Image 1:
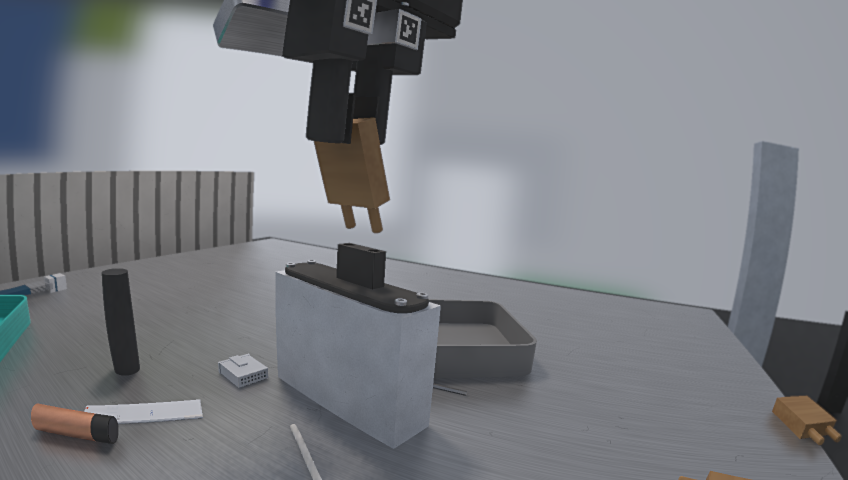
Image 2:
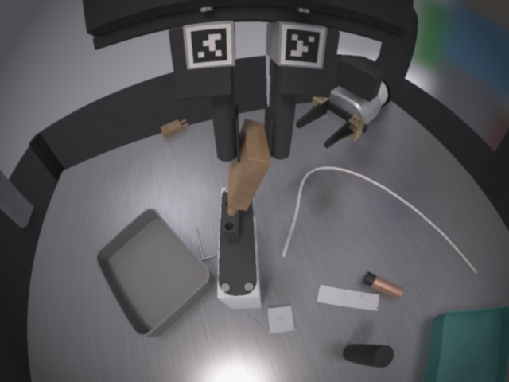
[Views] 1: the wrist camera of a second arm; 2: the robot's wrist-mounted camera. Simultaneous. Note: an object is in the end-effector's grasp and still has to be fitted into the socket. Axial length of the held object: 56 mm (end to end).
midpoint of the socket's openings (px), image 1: (361,247)
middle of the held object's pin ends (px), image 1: (364,229)
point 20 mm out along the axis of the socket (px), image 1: (363,209)
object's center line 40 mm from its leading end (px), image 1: (347,153)
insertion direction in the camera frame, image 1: [-0.08, 0.99, 0.15]
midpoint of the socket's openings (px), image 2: (229,214)
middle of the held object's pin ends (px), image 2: (231,201)
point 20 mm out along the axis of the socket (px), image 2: (224,198)
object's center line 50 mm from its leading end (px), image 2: (253,146)
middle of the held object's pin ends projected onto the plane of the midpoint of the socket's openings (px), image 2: (233,209)
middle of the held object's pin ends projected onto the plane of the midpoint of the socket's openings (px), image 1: (362,249)
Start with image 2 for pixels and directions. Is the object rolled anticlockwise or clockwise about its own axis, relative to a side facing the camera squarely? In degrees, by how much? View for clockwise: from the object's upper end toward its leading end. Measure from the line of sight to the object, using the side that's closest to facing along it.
anticlockwise, 18°
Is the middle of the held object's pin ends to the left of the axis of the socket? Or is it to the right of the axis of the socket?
right
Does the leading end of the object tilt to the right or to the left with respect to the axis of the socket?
left
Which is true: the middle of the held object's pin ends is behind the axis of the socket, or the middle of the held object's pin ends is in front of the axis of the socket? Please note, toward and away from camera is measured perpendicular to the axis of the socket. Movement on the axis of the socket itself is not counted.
behind
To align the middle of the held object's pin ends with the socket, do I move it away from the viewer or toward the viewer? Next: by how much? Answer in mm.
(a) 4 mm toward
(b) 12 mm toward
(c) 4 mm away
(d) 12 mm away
a
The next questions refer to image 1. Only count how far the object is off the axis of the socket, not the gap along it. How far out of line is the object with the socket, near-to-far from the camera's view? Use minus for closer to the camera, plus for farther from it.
-5 mm
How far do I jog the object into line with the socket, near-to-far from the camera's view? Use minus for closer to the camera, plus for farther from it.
+5 mm
